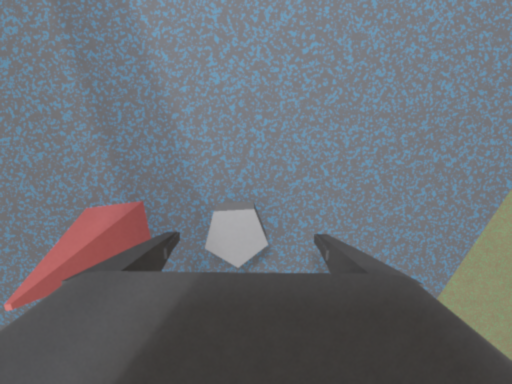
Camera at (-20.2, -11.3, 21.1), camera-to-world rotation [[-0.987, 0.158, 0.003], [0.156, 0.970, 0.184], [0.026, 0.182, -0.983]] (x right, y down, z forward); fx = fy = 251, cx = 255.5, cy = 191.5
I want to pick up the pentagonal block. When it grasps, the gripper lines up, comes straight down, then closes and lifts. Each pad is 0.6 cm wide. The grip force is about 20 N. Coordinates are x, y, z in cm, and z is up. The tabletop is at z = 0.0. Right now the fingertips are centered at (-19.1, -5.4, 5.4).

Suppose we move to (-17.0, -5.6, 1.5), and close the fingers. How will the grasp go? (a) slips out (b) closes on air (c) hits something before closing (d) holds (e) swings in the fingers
d

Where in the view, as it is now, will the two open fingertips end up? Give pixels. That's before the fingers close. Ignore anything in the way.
(166, 221) and (275, 223)

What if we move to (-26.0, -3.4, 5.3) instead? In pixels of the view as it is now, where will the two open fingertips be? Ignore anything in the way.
(288, 247) and (416, 249)

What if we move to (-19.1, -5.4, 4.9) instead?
(182, 233) and (311, 235)

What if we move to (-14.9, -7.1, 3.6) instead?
(123, 213) and (247, 215)

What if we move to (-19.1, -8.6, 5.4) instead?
(169, 188) and (308, 191)

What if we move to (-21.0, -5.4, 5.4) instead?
(208, 231) and (341, 233)
